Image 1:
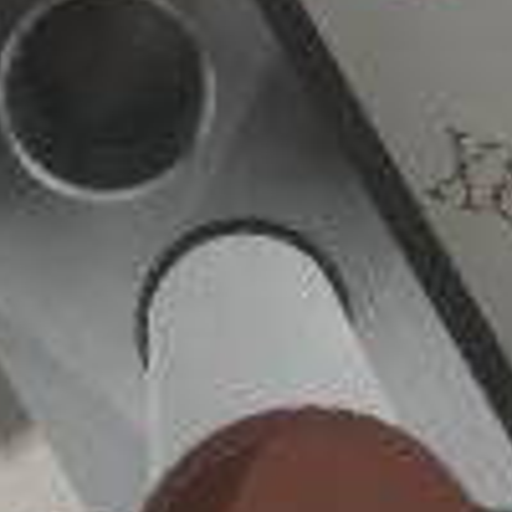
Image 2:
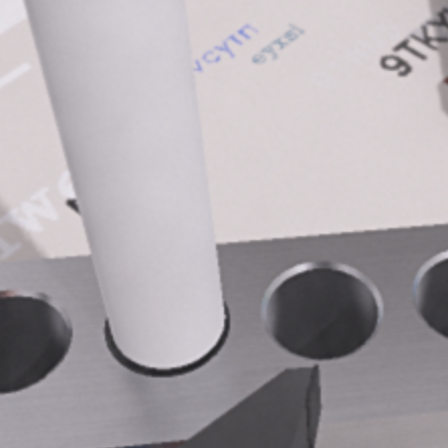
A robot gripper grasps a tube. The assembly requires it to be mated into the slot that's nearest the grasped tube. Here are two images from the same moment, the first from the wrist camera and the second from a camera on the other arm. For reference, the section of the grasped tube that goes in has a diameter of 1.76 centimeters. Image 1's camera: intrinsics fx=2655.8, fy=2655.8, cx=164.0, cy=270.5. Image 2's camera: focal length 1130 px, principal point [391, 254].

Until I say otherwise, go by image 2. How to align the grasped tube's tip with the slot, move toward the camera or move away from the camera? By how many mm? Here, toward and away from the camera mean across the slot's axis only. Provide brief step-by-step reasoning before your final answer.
Leading end at [169, 324], slot at [167, 324]
Gap along the axis ≈ 0.2 mm
Pushed straight in, it lands at [169, 325]
Its miss has a component of 0.8 px toward the camera
Scale that way ≈ 5.14 px/mm
Offset = 0.8 / 5.14 = 0.2 mm
Answer: away, 0.2 mm

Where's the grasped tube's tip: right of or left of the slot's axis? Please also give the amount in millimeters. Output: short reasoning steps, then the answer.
Leading end at [169, 324], slot at [167, 324]
Gap along the axis ≈ 0.2 mm
Pushed straight in, it lands at [169, 325]
Its miss has a component of 1.3 px right
Scale that way ≈ 6.44 px/mm
Offset = 1.3 / 6.44 = 0.2 mm
Answer: right, 0.2 mm
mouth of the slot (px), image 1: [244, 325]
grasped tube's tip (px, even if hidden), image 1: [244, 328]
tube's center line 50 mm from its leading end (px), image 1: [272, 443]
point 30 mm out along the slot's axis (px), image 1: [259, 387]
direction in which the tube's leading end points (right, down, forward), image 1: [-0.01, -0.14, 0.99]
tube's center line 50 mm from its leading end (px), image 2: [124, 93]
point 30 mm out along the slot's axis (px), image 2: [143, 200]
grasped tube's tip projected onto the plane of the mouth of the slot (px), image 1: [244, 328]
